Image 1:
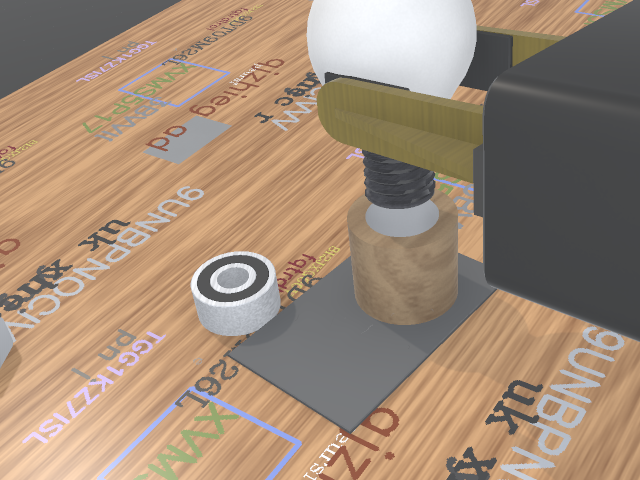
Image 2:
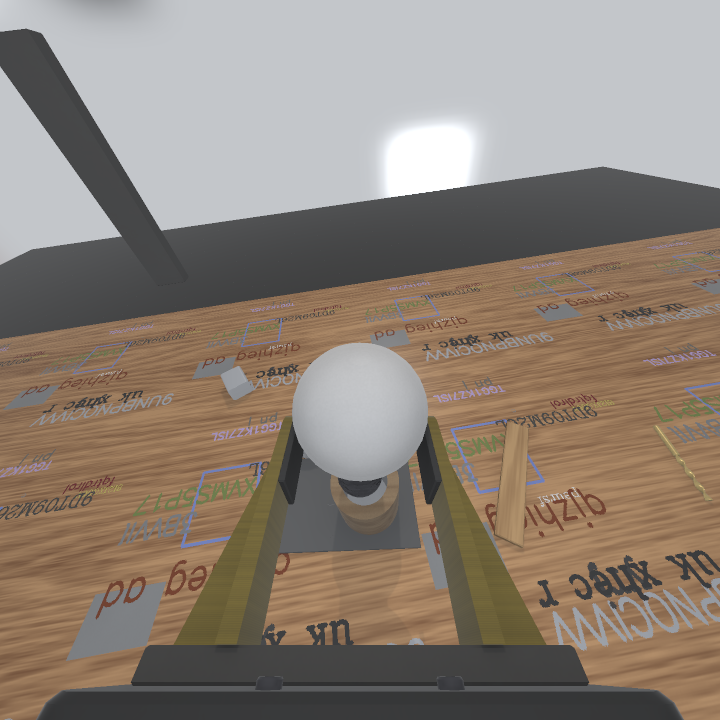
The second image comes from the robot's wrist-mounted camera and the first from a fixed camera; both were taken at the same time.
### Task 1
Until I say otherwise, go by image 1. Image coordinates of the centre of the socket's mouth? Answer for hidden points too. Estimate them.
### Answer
(402, 214)

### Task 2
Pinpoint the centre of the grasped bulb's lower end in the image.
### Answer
(400, 193)

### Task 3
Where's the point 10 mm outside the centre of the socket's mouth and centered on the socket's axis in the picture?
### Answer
(400, 192)

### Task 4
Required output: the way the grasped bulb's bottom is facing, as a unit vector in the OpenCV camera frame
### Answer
[0.10, 0.86, 0.50]

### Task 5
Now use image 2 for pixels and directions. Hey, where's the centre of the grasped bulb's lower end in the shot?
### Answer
(360, 474)

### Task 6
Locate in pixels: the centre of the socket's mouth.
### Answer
(364, 480)

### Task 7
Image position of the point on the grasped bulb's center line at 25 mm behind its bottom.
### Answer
(360, 451)

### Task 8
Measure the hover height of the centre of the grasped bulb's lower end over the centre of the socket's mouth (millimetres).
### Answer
10.8

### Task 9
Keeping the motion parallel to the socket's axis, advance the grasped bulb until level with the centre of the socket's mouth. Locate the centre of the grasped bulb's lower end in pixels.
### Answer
(361, 481)

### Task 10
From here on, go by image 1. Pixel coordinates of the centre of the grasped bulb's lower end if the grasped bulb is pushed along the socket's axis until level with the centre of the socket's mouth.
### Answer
(401, 217)

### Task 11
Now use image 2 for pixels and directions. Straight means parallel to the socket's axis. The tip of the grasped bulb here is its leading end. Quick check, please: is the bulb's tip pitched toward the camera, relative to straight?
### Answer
Yes

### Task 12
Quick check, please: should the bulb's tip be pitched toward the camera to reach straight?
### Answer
No

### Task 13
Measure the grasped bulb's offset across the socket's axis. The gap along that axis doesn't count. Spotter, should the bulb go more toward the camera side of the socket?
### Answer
No
